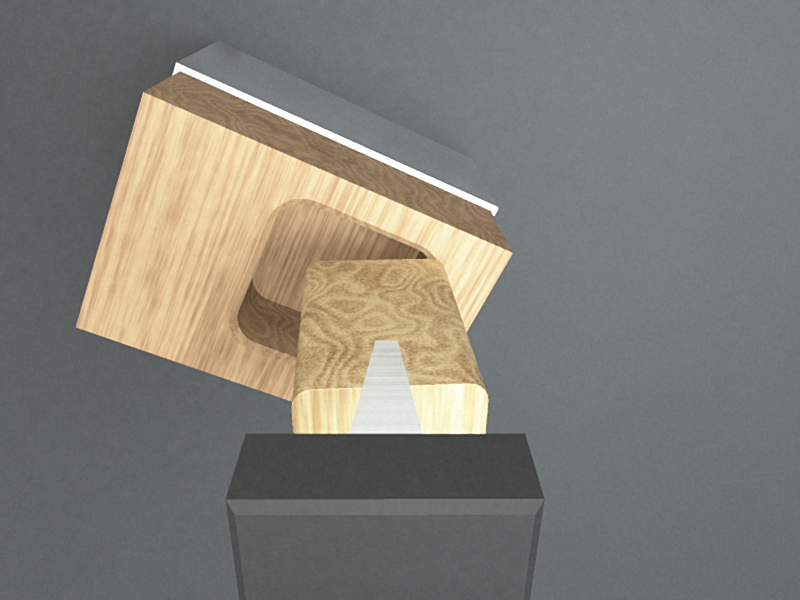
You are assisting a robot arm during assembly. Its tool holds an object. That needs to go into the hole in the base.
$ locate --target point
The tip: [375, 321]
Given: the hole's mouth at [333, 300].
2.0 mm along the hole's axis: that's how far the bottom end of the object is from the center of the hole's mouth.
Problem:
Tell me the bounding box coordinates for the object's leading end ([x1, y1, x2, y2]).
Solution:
[304, 258, 446, 379]
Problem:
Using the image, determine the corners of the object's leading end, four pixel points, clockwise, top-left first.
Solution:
[304, 260], [446, 258], [440, 374], [311, 379]
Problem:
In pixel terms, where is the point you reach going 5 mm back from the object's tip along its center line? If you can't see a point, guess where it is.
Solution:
[376, 330]
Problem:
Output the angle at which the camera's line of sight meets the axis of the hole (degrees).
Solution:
27
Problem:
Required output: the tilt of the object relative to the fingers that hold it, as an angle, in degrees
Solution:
4
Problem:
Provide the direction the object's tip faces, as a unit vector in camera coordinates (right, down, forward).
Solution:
[-0.08, -0.47, 0.88]
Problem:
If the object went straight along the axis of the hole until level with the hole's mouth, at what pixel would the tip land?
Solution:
[375, 317]
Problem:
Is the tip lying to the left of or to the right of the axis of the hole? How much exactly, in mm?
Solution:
12 mm right
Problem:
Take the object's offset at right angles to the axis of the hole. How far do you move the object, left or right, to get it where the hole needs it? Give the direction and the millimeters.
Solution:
12 mm left
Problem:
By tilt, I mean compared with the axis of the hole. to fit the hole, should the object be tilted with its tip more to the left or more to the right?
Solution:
right
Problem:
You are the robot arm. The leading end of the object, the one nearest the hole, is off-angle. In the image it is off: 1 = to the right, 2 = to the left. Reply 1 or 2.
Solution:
2
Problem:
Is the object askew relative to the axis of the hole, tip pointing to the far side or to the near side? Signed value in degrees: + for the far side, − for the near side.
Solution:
-1
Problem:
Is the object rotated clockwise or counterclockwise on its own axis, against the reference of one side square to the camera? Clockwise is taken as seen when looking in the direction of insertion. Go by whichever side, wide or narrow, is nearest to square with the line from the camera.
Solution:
clockwise
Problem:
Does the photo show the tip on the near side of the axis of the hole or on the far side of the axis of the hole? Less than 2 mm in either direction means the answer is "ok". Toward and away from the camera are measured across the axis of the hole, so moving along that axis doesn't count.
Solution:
far side
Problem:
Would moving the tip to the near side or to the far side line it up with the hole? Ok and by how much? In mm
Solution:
5 mm to the near side
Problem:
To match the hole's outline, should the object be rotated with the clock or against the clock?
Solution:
with
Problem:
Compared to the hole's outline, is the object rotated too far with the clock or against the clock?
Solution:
against
